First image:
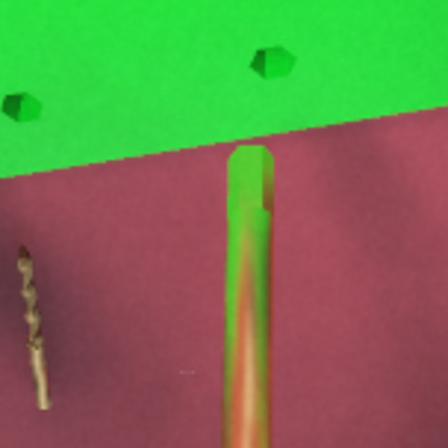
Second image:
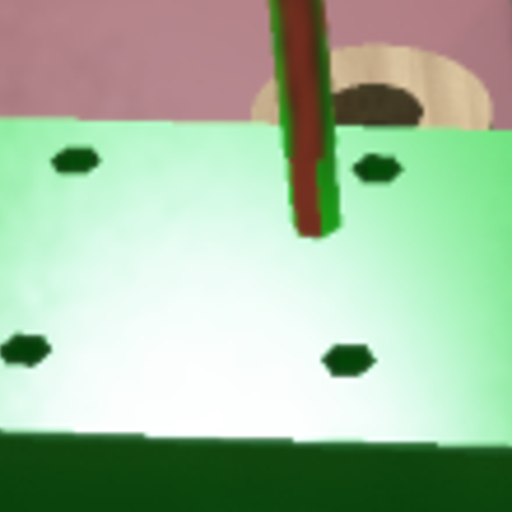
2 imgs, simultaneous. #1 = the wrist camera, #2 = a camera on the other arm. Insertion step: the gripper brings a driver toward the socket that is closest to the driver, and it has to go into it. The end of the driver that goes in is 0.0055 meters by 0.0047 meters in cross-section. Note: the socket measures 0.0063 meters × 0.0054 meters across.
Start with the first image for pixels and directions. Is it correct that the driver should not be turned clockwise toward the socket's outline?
Yes

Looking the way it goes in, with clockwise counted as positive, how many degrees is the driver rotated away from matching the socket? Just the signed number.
+12

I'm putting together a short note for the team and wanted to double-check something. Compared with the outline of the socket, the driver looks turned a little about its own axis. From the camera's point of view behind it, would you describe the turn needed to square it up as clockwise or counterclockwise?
Counterclockwise

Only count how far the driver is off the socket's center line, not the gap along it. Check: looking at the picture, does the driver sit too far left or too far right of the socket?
Too far left
